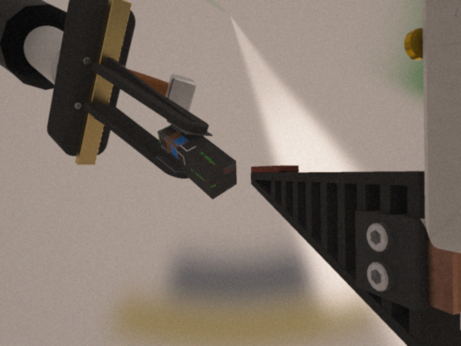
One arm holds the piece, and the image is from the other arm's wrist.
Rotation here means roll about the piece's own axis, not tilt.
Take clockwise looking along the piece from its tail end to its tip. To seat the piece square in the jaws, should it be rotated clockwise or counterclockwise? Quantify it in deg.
counterclockwise, 31°

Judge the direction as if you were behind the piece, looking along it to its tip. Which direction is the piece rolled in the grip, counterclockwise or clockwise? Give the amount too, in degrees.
clockwise, 31°

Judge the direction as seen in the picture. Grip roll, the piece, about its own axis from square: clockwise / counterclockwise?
counterclockwise
